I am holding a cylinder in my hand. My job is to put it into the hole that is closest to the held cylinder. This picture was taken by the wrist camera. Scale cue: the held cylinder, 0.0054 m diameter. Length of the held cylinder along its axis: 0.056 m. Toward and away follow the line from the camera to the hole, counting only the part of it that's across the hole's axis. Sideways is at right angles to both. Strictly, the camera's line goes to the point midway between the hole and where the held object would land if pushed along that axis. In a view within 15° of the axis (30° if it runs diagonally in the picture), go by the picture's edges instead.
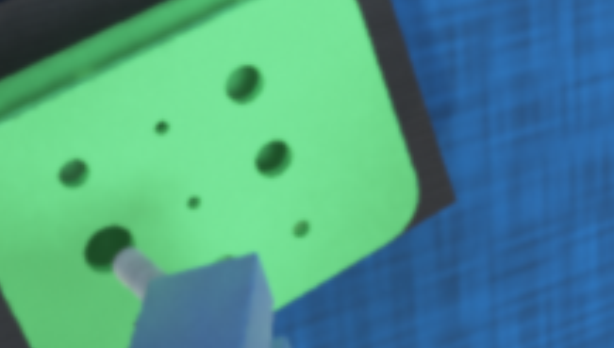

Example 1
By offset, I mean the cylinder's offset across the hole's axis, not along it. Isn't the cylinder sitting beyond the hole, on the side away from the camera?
Yes
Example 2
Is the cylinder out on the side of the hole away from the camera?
Yes
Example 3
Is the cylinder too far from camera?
Yes
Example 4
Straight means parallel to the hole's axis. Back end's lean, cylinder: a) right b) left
a
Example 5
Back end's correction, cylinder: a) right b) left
b
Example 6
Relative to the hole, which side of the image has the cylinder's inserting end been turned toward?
Left
